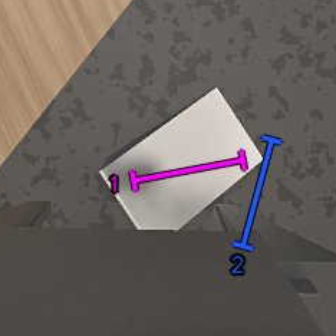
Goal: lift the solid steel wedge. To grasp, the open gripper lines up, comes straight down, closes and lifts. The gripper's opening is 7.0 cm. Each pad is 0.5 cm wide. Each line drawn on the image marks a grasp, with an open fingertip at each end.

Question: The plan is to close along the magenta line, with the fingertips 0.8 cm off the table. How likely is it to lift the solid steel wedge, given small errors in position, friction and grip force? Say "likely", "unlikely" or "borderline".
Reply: unlikely
